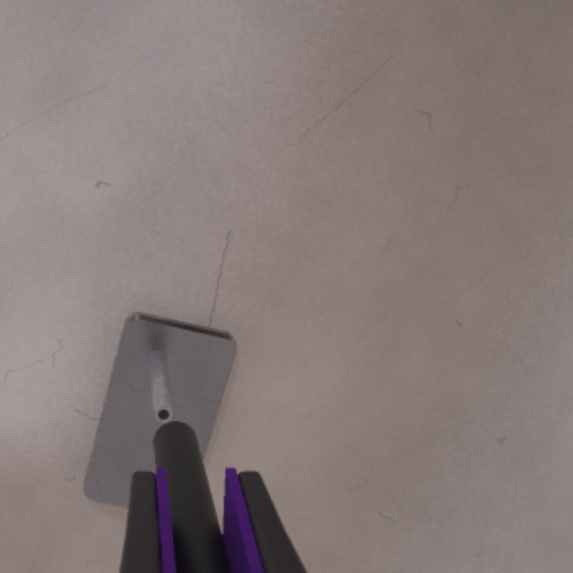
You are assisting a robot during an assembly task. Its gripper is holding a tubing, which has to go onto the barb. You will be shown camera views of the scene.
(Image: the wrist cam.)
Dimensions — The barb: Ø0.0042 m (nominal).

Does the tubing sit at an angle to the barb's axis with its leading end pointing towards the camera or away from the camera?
Away

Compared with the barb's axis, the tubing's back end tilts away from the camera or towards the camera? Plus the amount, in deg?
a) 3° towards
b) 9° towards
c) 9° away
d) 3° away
a

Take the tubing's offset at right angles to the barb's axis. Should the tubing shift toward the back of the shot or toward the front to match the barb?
Toward the back

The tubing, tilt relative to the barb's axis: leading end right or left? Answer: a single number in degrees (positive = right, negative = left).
-2
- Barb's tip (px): (163, 414)
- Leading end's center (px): (174, 440)
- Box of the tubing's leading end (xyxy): [153, 420, 196, 461]
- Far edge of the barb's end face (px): (164, 422)
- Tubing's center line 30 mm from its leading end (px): (195, 548)
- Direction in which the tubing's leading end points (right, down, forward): [-0.02, -0.25, 0.97]
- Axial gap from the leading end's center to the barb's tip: 16.2 mm
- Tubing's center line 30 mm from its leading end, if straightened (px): (189, 558)
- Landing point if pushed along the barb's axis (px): (169, 398)
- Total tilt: 3°
